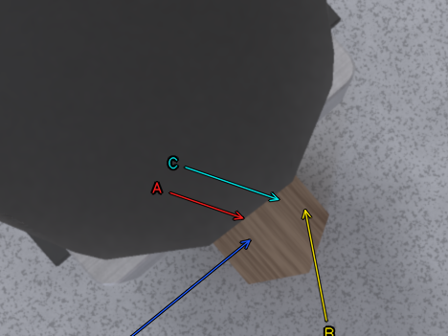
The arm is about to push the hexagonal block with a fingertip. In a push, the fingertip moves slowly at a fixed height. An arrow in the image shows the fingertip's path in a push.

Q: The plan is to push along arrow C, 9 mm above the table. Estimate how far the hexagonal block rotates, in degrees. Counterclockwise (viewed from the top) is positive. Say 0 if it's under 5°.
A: -33

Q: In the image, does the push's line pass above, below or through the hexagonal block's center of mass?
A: Above it

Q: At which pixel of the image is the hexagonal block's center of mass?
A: [268, 226]
